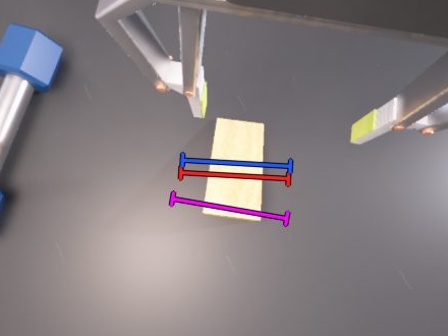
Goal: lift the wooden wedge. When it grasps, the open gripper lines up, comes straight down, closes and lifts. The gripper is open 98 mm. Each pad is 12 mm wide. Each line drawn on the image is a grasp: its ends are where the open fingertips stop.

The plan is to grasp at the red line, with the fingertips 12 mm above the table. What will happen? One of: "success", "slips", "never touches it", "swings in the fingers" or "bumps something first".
success
